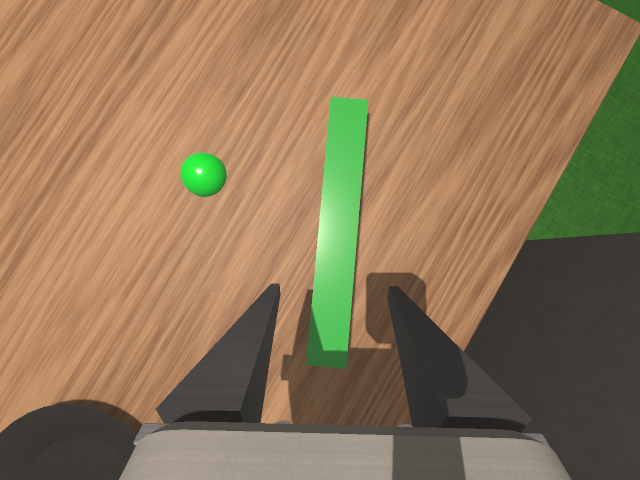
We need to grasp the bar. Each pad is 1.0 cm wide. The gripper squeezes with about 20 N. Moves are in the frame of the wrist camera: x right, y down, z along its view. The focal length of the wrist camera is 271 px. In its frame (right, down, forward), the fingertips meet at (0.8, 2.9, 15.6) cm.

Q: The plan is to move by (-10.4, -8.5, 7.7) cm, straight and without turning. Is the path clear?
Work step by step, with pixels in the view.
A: Path of the gripper's tip: (333, 289) to (207, 174)
Height above the table: 9.1 cm to 1.9 cm
Nothing is in the way.
Answer: Yes
